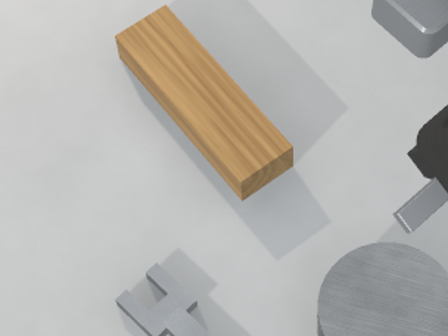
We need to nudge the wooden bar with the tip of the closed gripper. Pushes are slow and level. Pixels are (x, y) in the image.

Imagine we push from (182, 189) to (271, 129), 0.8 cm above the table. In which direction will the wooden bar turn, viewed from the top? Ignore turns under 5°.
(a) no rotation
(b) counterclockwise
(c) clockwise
b
